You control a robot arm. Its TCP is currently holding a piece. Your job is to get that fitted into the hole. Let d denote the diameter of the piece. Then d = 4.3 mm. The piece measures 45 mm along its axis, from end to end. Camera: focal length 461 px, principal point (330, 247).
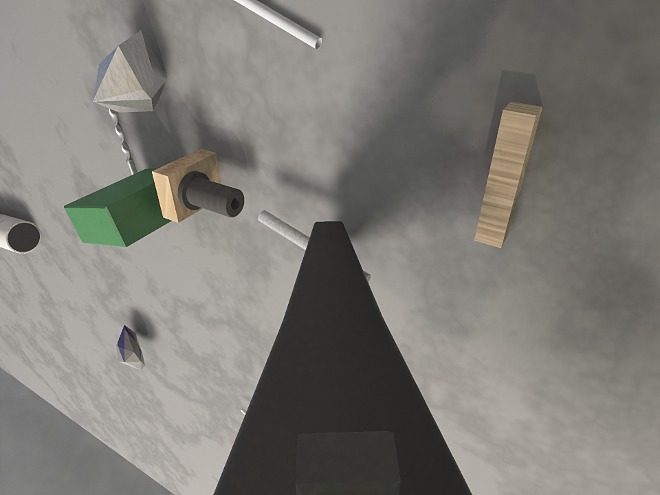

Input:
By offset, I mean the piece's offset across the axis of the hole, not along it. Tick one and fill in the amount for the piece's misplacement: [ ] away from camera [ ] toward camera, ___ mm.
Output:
Away from camera, 3.6 mm
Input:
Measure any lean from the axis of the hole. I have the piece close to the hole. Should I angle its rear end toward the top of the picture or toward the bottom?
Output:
Top
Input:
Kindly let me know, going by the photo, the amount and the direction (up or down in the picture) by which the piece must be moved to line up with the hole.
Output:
Up, 1.1 mm
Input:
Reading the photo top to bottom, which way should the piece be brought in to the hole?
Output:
Toward the top
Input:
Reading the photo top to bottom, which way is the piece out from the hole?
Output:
Toward the bottom
